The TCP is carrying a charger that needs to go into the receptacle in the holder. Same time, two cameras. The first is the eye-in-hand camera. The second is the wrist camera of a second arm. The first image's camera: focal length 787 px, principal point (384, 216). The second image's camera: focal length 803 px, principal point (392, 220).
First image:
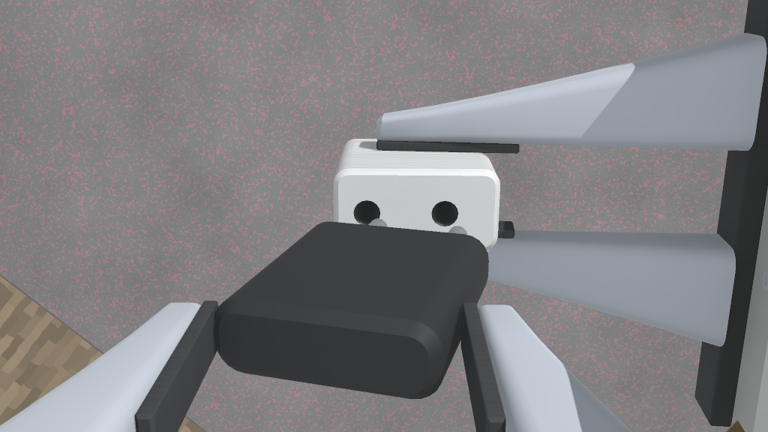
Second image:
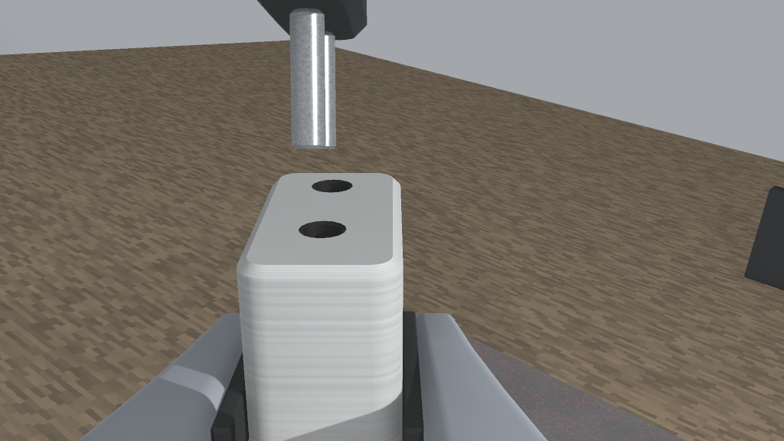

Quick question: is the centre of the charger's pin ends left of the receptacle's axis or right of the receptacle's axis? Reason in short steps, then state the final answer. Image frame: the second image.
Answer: Tip at (315, 149), receptacle at (327, 206)
Gap along the axis ≈ 9.4 mm
Pushed straight in, it lands at (317, 212)
Its miss has a component of 10.0 px left
Scale that way ≈ 6.87 px/mm
Offset = 10.0 / 6.87 = 1.5 mm
Answer: left
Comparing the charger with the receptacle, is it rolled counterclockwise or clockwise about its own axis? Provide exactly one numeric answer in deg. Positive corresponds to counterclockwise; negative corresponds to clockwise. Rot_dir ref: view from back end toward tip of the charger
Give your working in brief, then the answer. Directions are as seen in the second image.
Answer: Across its tip, its midline runs from (300, 149) to (330, 149)
Matched to the receptacle, that would run from (300, 149) to (330, 149)
So it's rolled about 0°
Answer: 0
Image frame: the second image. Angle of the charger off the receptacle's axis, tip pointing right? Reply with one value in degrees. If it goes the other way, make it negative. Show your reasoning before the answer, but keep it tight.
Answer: Tip at (315, 149)
10 mm back along its center line: (314, 77)
If it were straight, that would be at (313, 78)
The difference has a component of 1.5 px right
At about 7.29 px/mm, that's 1.5 / 7.29 = 0.2 mm
Its back end leans asin(0.2 / 10) = 1° that way, so its tip points left
Answer: -1
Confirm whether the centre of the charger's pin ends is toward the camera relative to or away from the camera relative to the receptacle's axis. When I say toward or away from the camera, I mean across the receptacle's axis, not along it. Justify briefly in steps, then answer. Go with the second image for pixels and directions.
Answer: The second image: tip at (315, 149), receptacle at (327, 206)
The first image: tip at (418, 230), receptacle at (405, 213)
Let g be the gap along the axis, d the offset away from the second image's camera, and s the offset to the right in the second image
s ≈ -1.5 mm
In the second image it looks 8.0 mm out along the axis: 0.94 g + 0.33 d = 8.0
In the first image it looks 2.7 mm across the axis (right is positive): -1.0 d - 0.04 s = 2.7
Solving: g = 9.4 mm, d = -2.6 mm
Answer: toward
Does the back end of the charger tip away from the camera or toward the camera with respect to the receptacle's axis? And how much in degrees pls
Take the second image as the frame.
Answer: away, 16°
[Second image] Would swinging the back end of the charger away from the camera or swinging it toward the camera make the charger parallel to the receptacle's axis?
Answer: toward
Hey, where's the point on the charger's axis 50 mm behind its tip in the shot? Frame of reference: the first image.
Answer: (348, 317)
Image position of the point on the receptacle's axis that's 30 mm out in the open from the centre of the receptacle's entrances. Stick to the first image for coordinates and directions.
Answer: (407, 256)
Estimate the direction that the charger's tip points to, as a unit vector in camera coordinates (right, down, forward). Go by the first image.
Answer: [0.29, -0.29, 0.91]
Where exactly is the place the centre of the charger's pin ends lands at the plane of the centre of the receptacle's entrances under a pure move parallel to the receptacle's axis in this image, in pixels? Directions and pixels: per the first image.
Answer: (417, 218)
